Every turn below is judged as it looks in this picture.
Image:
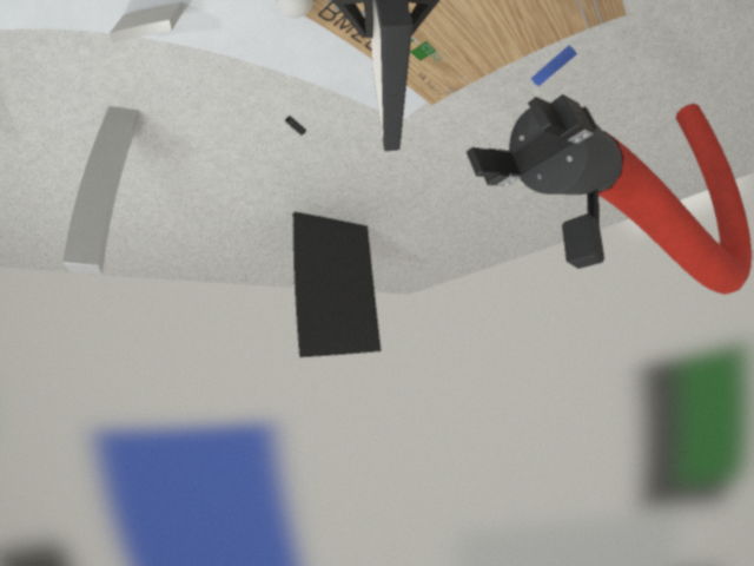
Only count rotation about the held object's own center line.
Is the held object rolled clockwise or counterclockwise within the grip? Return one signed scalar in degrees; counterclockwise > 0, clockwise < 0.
7
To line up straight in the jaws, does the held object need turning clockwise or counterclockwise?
clockwise
